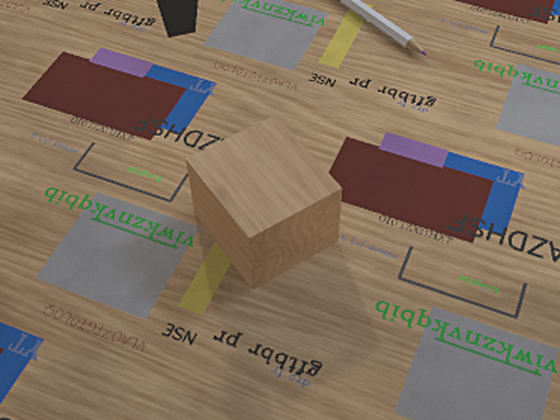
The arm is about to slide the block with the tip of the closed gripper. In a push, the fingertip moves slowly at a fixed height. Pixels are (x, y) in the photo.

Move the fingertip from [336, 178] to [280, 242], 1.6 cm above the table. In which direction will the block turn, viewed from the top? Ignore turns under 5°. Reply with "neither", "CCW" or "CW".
CW
